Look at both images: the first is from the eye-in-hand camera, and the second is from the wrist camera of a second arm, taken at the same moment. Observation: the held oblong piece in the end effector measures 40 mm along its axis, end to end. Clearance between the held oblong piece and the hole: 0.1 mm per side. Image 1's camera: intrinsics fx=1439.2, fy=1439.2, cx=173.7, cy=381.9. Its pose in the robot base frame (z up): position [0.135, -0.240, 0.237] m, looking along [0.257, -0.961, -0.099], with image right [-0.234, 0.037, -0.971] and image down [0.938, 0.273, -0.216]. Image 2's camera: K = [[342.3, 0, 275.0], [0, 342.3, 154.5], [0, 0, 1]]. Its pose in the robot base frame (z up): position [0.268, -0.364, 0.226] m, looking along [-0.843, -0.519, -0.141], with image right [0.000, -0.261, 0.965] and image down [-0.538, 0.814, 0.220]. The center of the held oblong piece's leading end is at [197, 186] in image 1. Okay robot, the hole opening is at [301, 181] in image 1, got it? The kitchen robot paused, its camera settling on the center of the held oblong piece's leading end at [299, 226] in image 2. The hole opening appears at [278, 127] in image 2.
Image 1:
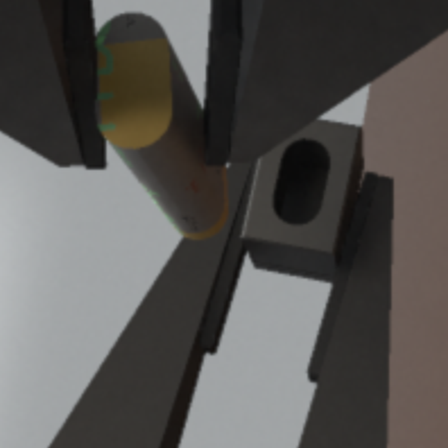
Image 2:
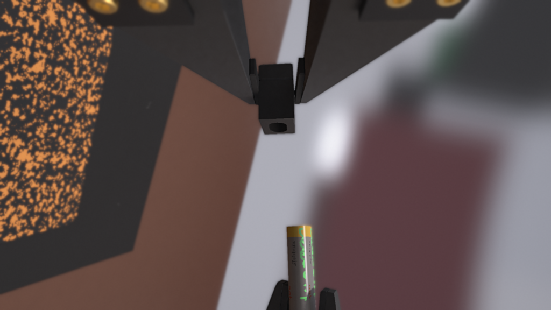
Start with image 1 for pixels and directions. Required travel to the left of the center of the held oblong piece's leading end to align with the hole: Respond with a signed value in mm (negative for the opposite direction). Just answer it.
-10
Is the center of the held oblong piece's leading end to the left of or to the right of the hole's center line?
left
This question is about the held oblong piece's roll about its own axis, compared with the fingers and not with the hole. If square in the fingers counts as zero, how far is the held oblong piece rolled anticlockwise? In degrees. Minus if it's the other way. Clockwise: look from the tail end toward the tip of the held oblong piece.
2
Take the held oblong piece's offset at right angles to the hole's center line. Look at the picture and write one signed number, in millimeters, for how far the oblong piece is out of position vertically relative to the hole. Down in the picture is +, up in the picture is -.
+10 mm
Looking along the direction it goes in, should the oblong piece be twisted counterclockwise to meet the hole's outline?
No.
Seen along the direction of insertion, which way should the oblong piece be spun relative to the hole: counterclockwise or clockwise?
It should be spun clockwise.
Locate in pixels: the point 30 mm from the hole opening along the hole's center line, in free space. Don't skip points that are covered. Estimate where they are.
[288, 120]
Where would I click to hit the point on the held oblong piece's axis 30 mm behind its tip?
[151, 111]
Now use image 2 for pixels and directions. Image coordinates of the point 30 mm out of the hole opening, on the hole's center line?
[279, 201]
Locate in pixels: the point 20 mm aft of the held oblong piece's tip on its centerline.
[301, 288]
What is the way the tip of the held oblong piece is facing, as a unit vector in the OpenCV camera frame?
[-0.03, -0.97, 0.25]
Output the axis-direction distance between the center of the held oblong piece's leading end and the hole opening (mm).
40 mm
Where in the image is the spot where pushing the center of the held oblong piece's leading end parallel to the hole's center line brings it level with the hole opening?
[296, 116]
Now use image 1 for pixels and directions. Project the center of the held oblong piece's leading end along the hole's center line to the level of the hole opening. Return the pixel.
[231, 255]
